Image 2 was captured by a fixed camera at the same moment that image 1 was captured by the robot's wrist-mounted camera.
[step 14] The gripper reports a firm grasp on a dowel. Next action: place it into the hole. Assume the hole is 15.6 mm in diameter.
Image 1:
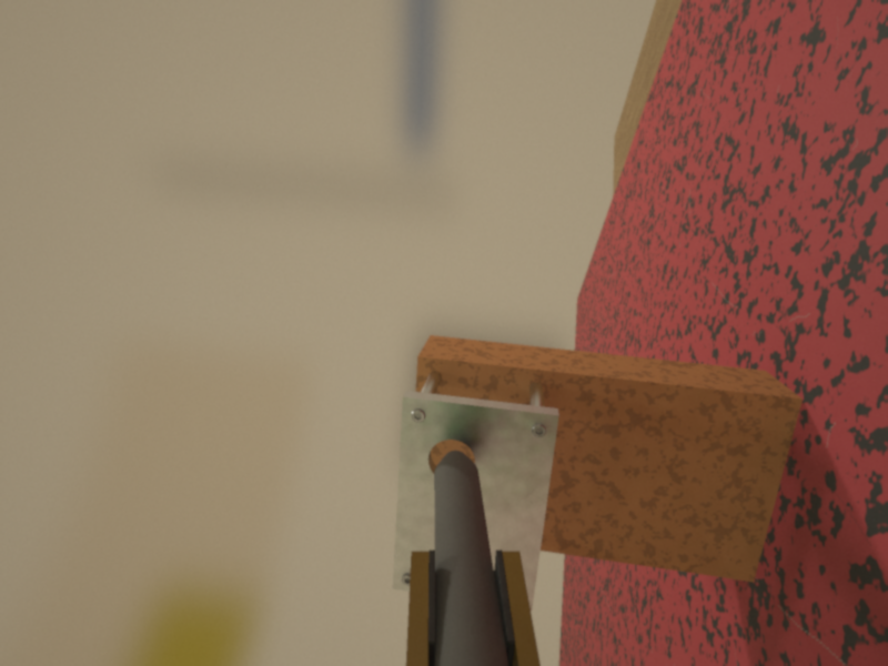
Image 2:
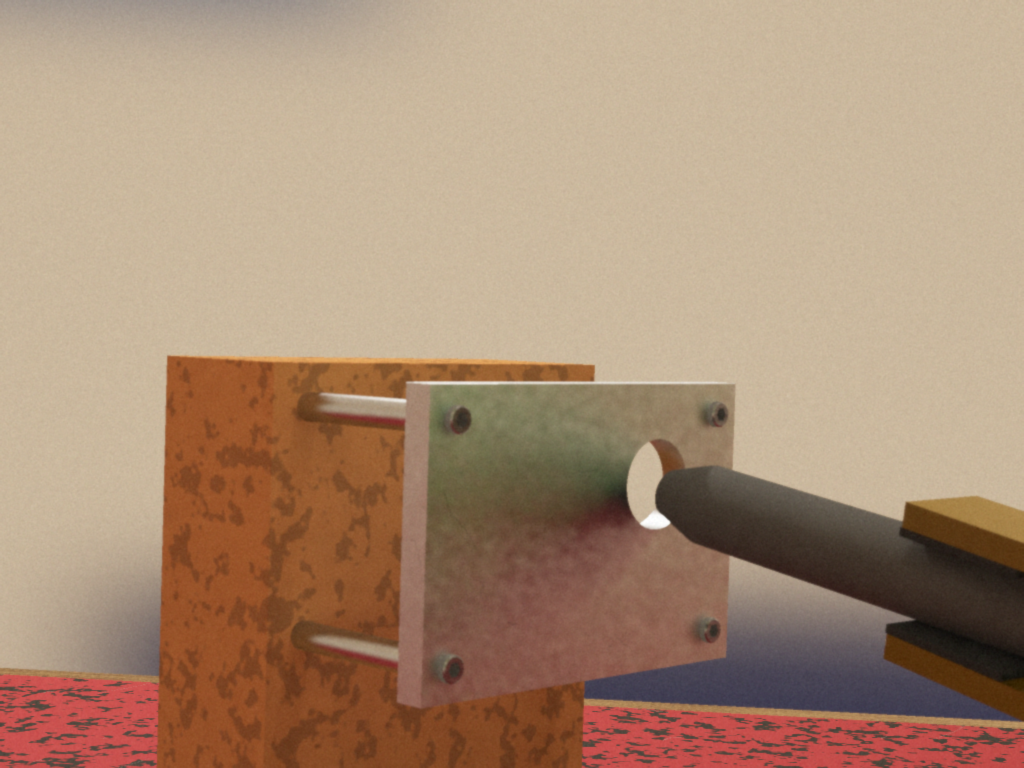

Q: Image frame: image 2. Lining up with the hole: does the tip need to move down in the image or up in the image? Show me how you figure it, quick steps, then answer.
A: Tip at [670, 493], hole at [657, 484]
Gap along the axis ≈ 2.1 mm
Pushed straight in, it lands at [661, 491]
Its miss has a component of 7.3 px down in the image
Scale that way ≈ 5.81 px/mm
Offset = 7.3 / 5.81 = 1.3 mm
Final answer: up

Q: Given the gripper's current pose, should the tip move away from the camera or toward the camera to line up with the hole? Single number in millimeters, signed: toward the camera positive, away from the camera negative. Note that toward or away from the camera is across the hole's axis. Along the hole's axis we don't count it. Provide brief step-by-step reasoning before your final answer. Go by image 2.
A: Image 2: tip at [670, 493], hole at [657, 484]
Image 1: tip at [455, 461], hole at [451, 461]
Let g be the gap along the axis, d the offset away from image 2's camera, and s the offset downward in image 2
s ≈ 1.3 mm
In image 2 it looks 2.5 mm out along the axis: 0.76 g + 0.65 d = 2.5
In image 1 it looks -0.2 mm out along the axis: 0.49 g - 0.87 d - 0.03 s = -0.2
Solving: g = 2.1 mm, d = 1.4 mm
Final answer: 1.4

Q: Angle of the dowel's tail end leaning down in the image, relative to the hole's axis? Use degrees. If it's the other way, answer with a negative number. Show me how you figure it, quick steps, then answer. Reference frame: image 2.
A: Tip at [670, 493]
50 mm back along its center line: [915, 571]
If it were straight, that would be at [921, 521]
The difference has a component of 50.5 px down in the image
At about 6.57 px/mm, that's 50.5 / 6.57 = 7.7 mm
Its tail end leans asin(7.7 / 50) = 9° that way, so its tip points up in the image
Final answer: 9

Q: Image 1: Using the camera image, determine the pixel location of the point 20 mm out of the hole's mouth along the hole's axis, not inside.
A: [443, 494]

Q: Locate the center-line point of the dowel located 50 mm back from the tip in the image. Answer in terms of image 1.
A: [463, 568]

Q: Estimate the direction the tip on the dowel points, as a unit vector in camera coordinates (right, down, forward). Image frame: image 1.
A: [-0.02, -0.28, 0.96]

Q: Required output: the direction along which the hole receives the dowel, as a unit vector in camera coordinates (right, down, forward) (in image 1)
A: [0.13, -0.26, 0.96]

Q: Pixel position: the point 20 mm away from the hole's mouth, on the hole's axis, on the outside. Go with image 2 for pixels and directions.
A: [749, 494]

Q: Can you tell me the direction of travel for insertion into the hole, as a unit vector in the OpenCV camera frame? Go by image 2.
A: [-0.70, -0.05, 0.71]

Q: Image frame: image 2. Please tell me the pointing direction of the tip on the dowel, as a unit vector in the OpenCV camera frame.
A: [-0.69, -0.20, 0.70]

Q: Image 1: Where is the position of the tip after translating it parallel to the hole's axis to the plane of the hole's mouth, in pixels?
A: [456, 458]

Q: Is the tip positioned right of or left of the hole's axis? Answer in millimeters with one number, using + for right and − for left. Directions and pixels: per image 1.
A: 1.2

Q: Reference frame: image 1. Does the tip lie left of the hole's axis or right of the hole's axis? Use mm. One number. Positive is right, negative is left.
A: 1.2
